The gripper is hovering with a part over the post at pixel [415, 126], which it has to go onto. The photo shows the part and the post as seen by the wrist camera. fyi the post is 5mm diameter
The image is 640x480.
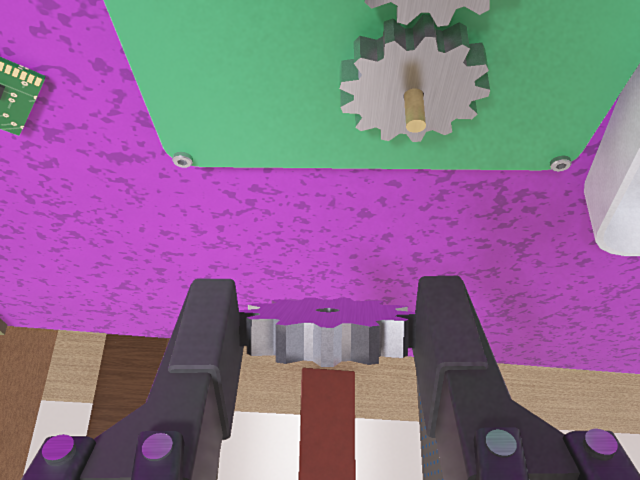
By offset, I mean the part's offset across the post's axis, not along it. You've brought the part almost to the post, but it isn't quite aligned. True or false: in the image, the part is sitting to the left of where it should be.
True

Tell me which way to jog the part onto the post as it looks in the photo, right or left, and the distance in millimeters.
Right, 22.5 millimeters

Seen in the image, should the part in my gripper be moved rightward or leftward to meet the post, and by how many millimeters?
Rightward, 22.5 mm

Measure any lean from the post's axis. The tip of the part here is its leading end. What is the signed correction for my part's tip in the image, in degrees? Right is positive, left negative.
-3°

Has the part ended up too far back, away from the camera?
Yes

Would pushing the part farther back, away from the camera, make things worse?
Yes

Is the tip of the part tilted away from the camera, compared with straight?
No

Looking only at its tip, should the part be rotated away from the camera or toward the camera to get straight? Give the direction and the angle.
Away from the camera, 31°
